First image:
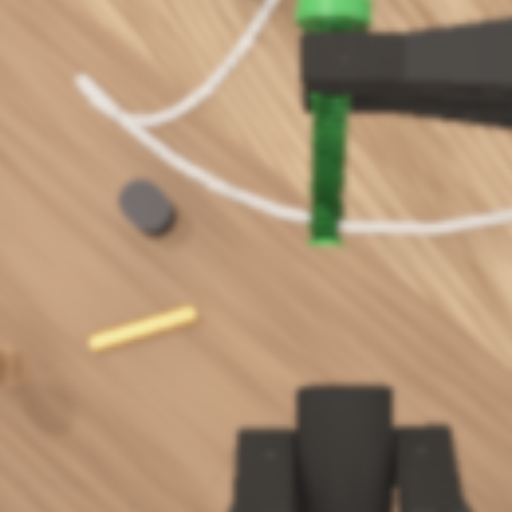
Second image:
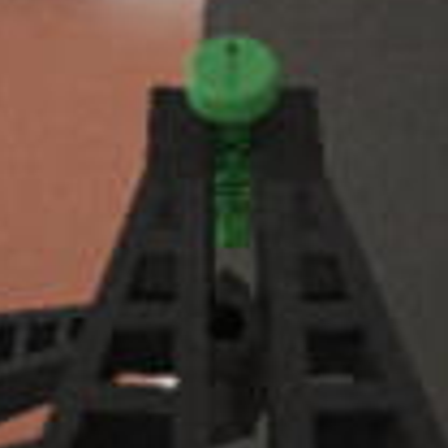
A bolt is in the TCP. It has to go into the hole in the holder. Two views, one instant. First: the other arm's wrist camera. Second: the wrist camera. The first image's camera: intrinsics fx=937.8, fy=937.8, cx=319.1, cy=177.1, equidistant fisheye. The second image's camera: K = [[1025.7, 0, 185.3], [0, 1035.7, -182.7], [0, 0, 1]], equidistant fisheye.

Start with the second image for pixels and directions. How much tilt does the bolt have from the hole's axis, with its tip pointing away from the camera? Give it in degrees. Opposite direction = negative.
+3
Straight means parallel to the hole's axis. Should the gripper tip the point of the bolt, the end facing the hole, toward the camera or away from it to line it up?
Toward the camera
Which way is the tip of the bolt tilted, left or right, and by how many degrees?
Right, 2 degrees
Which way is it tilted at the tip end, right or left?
right
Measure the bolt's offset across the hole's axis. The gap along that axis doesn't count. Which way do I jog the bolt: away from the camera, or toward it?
toward
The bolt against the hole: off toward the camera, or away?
away
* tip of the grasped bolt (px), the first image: (325, 245)
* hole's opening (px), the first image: (344, 386)
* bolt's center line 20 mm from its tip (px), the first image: (330, 109)
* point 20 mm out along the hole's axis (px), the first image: (343, 248)
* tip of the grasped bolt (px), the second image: (232, 235)
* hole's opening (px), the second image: (227, 322)
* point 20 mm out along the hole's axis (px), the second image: (231, 252)
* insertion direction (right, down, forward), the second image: [0.00, 0.87, 0.50]
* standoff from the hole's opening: 21 mm
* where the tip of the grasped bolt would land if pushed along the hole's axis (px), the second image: (228, 309)
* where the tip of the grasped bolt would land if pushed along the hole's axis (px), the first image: (326, 386)
